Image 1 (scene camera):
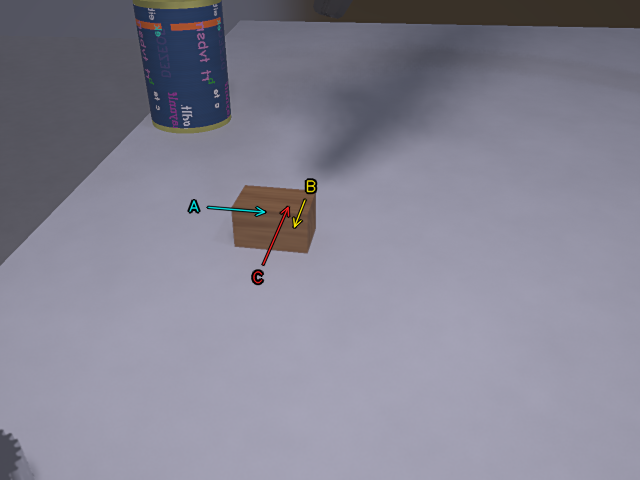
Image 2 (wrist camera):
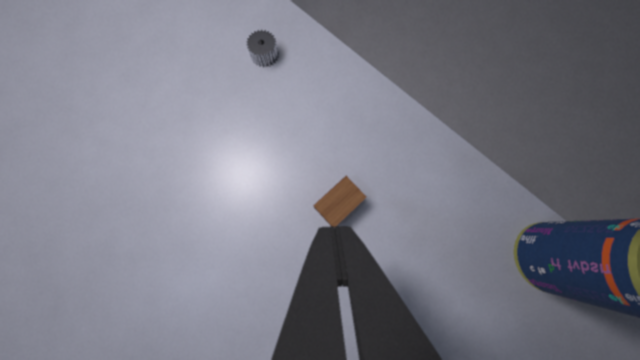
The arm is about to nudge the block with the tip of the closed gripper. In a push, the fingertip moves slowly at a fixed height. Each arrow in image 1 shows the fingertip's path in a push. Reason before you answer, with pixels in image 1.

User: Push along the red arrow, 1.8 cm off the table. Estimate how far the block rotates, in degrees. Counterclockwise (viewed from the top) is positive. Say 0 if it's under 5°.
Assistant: Center of mass: (275, 218)
Path: (263, 264) to (288, 207)
Looking along the push, its line passes 0.6 cm right of the center of mass.
Pushing on the right turns it counterclockwise.
Answer: 42
